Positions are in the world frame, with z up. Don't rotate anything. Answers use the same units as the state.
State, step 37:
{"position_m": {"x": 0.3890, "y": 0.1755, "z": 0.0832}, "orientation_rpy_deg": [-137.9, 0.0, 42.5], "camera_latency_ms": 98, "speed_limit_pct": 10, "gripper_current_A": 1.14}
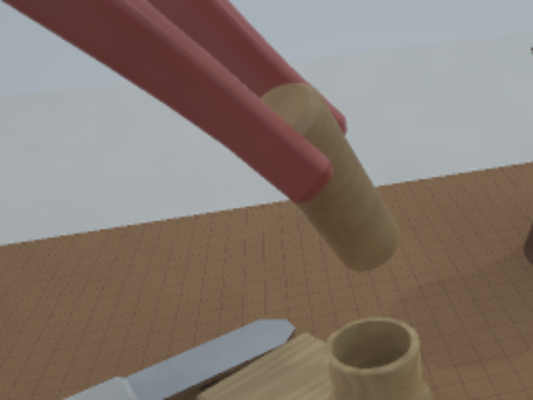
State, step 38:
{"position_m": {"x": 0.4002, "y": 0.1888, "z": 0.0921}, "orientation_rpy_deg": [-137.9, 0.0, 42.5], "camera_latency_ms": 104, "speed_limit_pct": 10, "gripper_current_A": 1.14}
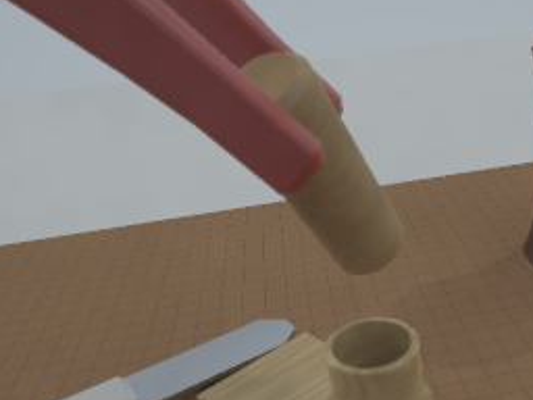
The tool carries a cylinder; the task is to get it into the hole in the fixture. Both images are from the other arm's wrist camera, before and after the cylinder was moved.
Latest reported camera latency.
104 ms
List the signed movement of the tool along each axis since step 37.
{"x": 0.0112, "y": 0.0133, "z": 0.0089}
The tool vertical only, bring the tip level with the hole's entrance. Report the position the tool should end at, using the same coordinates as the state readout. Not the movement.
{"x": 0.4002, "y": 0.1888, "z": 0.0781}
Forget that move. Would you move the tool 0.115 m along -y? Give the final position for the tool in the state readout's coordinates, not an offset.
{"x": 0.4002, "y": 0.0738, "z": 0.0921}
